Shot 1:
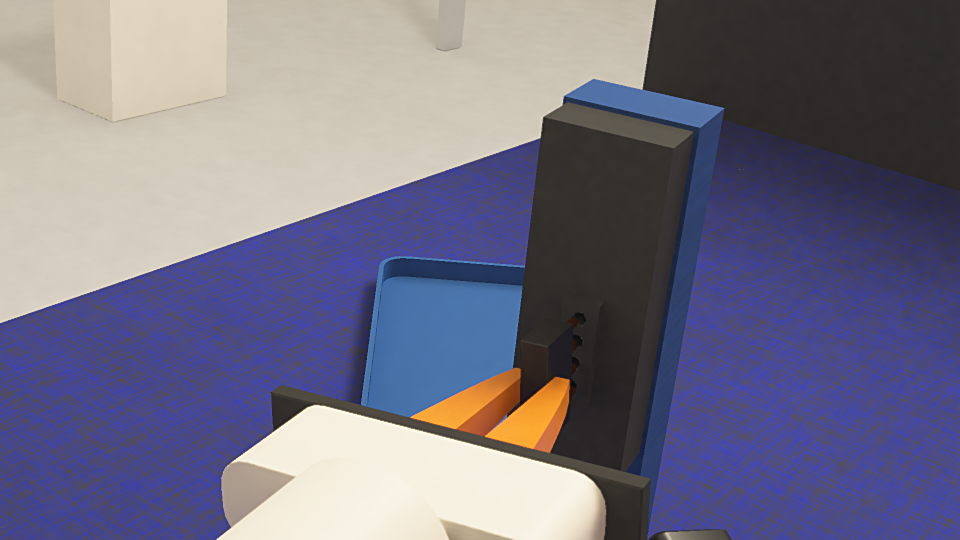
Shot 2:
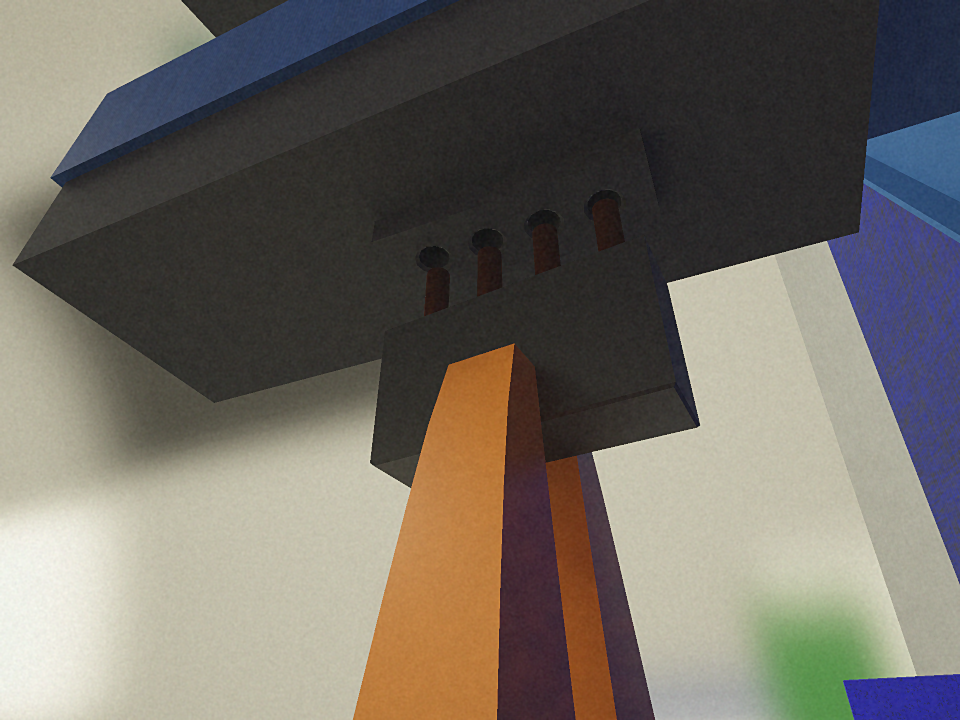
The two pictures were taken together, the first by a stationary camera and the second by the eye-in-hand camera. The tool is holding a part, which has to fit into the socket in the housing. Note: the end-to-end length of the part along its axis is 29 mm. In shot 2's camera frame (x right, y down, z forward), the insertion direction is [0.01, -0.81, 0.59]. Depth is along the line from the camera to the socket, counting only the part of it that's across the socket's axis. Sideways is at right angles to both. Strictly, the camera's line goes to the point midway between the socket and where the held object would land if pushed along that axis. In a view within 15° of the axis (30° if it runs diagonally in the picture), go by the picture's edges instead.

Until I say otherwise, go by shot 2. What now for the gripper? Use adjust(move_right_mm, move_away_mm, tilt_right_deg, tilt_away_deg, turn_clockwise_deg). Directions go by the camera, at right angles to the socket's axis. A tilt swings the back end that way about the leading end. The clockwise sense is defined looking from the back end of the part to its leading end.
adjust(-0.1, 0.4, 0, -1, 6)
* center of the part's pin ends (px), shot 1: [572, 356]
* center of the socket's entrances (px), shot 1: [574, 352]
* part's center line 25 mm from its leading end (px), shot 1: [539, 388]
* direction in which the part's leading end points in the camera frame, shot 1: [0.46, -0.33, 0.82]
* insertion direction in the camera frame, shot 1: [0.44, -0.34, 0.83]
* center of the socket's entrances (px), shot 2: [515, 234]
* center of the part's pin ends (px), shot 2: [516, 244]
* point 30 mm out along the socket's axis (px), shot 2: [523, 434]
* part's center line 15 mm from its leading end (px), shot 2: [520, 337]
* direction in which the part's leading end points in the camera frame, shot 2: [0.00, -0.82, 0.57]
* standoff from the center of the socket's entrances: 2.3 mm
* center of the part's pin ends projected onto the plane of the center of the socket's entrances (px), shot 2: [516, 231]
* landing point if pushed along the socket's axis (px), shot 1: [575, 353]

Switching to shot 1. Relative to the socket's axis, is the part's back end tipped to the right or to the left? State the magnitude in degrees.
left, 1°
